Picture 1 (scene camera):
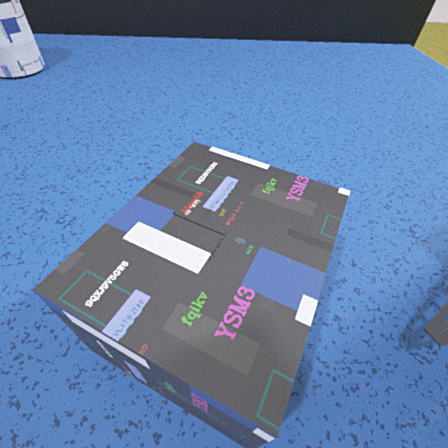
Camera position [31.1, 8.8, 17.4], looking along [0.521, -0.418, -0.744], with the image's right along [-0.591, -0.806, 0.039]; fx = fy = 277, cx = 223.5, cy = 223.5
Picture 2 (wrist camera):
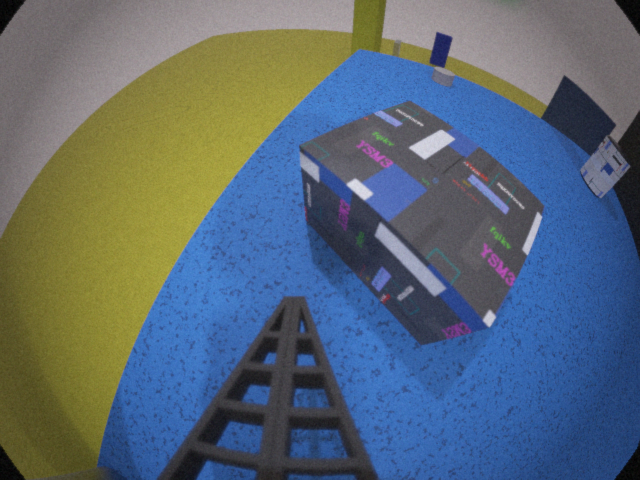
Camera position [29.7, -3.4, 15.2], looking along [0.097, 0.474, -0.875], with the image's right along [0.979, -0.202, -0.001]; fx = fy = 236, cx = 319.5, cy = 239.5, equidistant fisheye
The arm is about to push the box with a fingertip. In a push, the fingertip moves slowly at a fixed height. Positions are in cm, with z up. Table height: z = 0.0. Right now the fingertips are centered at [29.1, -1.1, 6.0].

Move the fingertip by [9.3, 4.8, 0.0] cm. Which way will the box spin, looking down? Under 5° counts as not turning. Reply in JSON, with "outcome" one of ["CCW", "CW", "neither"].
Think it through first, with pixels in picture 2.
The push goes from [295, 303] to [443, 184].
In picture 2, it goes mostly right.
The center of mass is at [423, 211]. Projected to the push's height, it's at [437, 188].
The push's line passes through the center of mass.
Pushing right, through the center of mass, slides it with almost no turn.
Answer: {"outcome": "neither"}

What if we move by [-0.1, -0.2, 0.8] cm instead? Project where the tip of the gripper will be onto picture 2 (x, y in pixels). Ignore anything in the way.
[291, 304]

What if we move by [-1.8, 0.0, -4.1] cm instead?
[271, 325]
